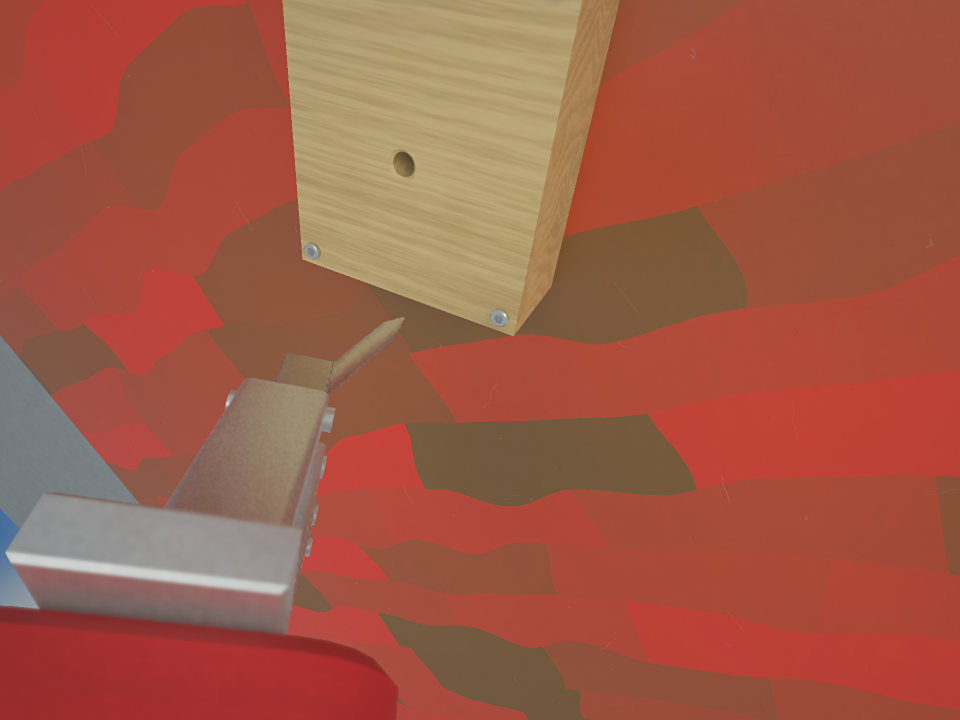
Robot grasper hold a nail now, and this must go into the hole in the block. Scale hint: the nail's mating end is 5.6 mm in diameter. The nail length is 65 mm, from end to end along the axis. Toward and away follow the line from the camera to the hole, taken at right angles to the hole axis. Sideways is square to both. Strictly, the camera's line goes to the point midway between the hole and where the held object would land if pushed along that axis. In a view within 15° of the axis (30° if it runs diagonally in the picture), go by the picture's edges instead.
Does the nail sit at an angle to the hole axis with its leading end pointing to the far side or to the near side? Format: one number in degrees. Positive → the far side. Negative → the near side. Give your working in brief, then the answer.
If it were straight, the nail would be seen about 43° from end-on
It's seen about 41° from end-on
Its back end leans 43 - 41 = 2° to the near side, so its leading end points to the far side
Answer: +2
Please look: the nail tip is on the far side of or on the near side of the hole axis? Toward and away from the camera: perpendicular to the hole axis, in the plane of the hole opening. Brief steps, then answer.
Leading end at [403, 318], hole at [402, 165]
Gap along the axis ≈ 18.8 mm
Pushed straight in, it lands at [432, 292]
Its miss has a component of 45.4 px to the far side
Scale that way ≈ 2.55 px/mm
Offset = 45.4 / 2.55 = 17.8 mm
Answer: Far side
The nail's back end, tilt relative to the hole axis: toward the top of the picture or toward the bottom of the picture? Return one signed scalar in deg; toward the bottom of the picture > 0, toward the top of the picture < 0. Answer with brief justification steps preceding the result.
Leading end at [403, 318]
30 mm back along its center line: [346, 365]
If it were straight, that would be at [345, 369]
The difference has a component of 3.1 px toward the top of the picture
At about 3.77 px/mm, that's 3.1 / 3.77 = 0.8 mm
Its back end leans asin(0.8 / 30) = 2° that way, so its leading end points toward the bottom of the picture
Answer: -2
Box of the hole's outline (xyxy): [391, 152, 413, 178]
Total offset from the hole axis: 41.0 mm
